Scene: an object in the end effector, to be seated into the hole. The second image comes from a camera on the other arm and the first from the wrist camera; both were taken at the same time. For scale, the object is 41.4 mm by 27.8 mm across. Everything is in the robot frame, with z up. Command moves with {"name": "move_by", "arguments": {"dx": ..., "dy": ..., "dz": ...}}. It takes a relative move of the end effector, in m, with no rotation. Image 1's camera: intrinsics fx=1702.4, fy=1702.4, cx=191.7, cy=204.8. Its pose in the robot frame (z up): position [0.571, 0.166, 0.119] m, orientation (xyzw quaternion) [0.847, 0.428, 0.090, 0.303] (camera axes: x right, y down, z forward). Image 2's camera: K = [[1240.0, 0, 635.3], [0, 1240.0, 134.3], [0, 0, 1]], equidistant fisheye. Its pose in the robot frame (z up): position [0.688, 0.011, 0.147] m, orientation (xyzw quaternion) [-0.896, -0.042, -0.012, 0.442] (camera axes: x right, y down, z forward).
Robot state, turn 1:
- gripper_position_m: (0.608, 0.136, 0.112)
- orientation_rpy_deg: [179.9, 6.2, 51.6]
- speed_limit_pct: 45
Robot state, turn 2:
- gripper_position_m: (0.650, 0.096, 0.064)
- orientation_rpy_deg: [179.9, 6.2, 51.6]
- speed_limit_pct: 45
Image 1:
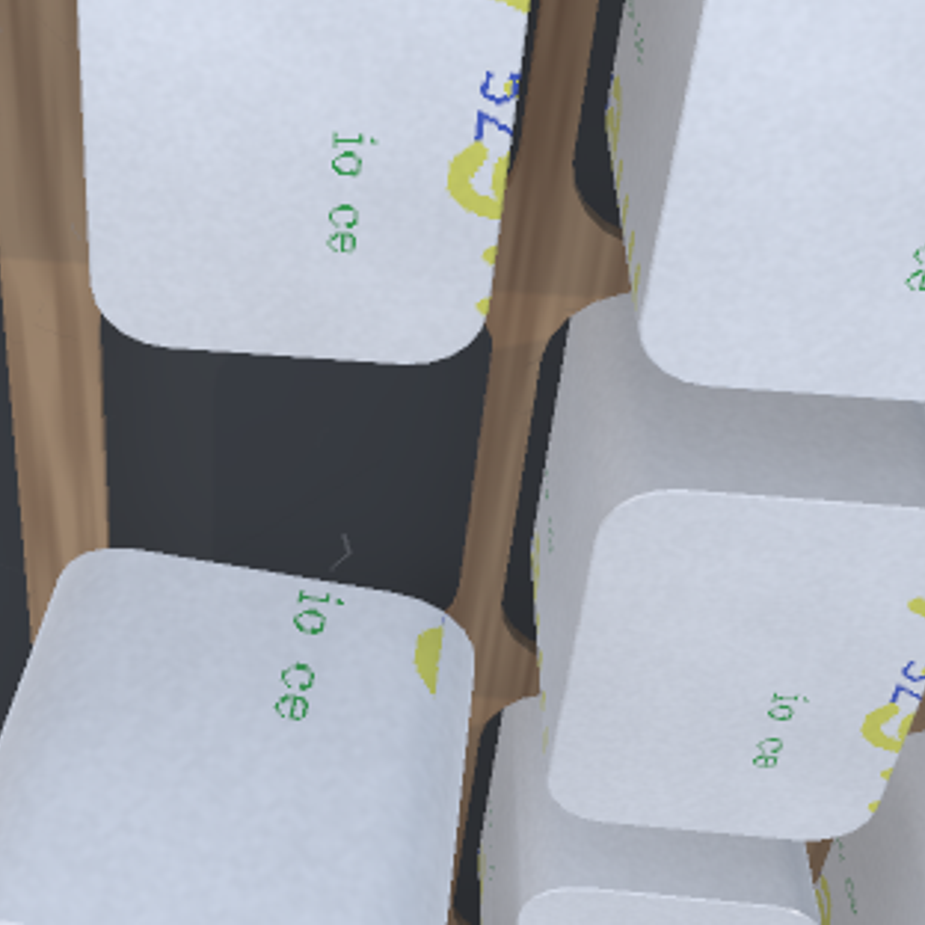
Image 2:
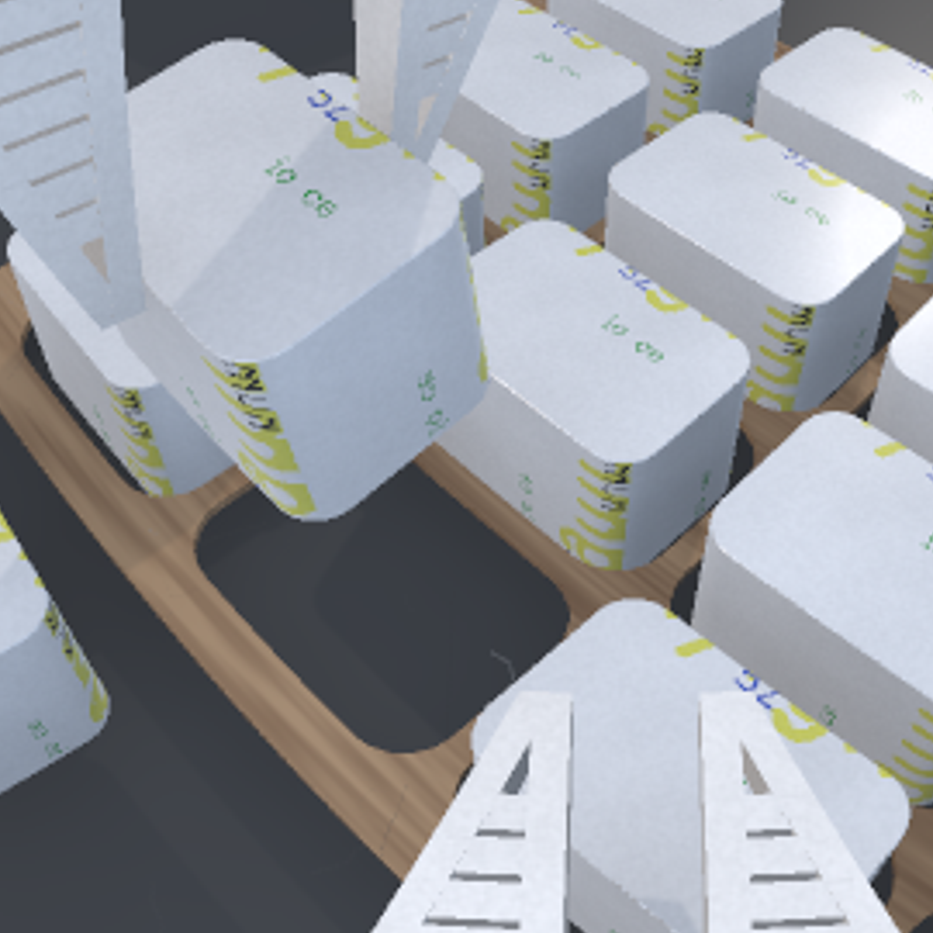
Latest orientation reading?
[179.9, 6.2, 51.6]

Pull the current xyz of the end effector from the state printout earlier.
(0.650, 0.096, 0.064)

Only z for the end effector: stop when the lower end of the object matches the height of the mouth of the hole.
{"name": "move_by", "arguments": {"dx": 0.000, "dy": 0.000, "dz": -0.038}}

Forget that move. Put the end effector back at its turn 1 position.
{"name": "move_by", "arguments": {"dx": -0.042, "dy": 0.040, "dz": 0.048}}
